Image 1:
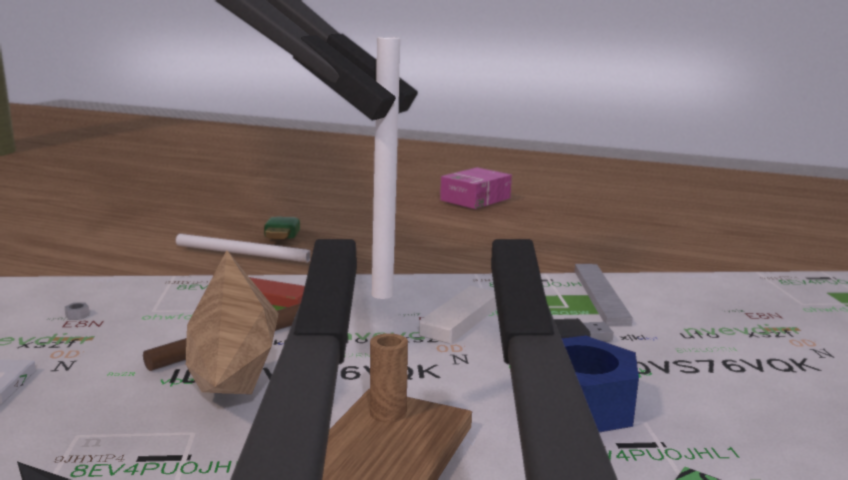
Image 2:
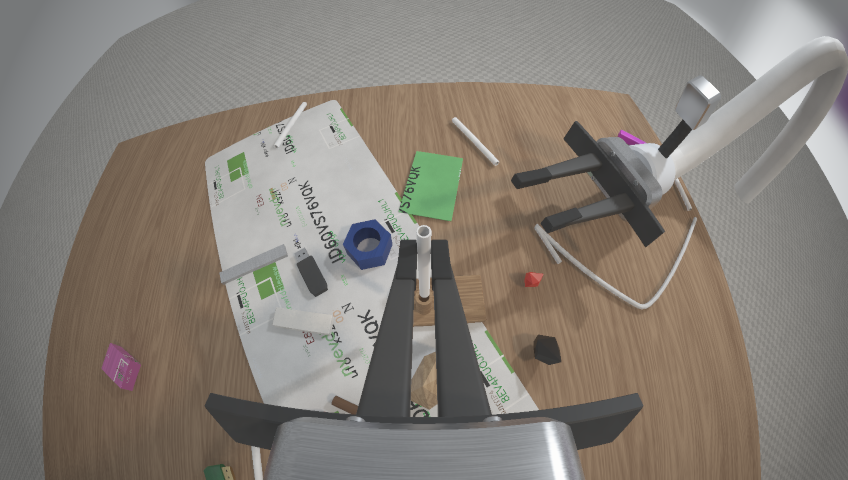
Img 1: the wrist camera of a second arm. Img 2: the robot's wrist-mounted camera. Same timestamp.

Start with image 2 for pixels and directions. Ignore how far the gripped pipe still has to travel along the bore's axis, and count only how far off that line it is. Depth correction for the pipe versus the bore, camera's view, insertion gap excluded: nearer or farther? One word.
farther

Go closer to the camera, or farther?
Farther.
